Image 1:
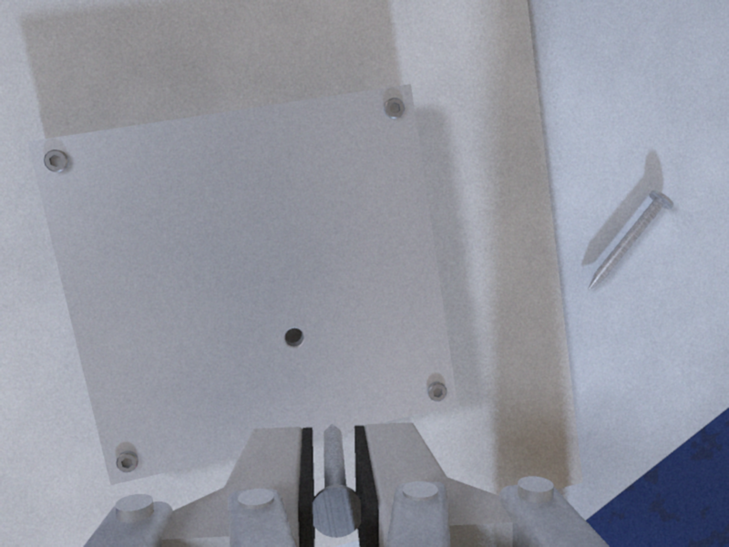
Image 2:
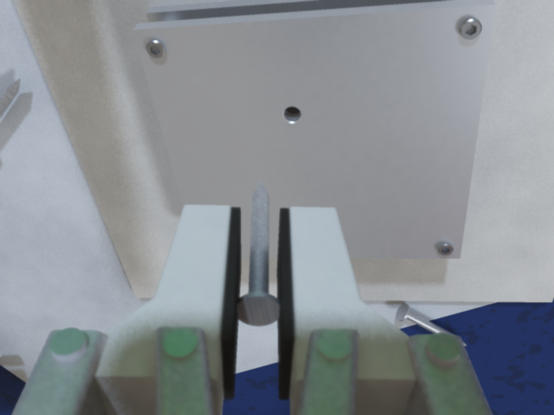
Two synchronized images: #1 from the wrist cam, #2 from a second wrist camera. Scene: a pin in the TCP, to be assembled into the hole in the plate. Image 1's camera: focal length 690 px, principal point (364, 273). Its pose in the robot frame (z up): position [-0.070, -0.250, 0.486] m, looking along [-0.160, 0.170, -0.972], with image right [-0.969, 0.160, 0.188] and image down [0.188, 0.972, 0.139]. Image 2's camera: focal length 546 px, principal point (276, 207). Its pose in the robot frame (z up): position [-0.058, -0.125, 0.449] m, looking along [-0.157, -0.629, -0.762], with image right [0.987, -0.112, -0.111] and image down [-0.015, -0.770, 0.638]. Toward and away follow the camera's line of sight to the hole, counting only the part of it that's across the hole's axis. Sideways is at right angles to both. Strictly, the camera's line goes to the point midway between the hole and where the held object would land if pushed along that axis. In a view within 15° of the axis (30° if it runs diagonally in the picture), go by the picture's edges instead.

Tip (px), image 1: (332, 425)
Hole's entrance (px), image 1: (294, 337)
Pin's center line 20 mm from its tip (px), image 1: (334, 466)
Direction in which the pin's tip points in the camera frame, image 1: [-0.07, -0.14, 0.99]
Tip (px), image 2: (260, 181)
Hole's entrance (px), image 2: (292, 114)
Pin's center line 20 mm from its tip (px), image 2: (259, 243)
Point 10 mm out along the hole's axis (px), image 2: (288, 132)
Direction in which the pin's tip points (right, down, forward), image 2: [-0.01, -0.65, 0.76]
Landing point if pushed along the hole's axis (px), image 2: (281, 88)
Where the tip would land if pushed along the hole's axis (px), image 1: (308, 366)
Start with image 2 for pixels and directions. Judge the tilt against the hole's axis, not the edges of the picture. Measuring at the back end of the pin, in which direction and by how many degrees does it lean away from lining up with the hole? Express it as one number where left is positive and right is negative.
-7°
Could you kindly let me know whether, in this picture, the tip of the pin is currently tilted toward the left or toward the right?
The tip is tilted toward the left.
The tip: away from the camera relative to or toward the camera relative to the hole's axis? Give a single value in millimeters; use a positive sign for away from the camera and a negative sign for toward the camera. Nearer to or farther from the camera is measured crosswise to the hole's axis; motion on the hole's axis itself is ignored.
-7.7
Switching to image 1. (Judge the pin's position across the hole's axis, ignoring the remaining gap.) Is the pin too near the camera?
No
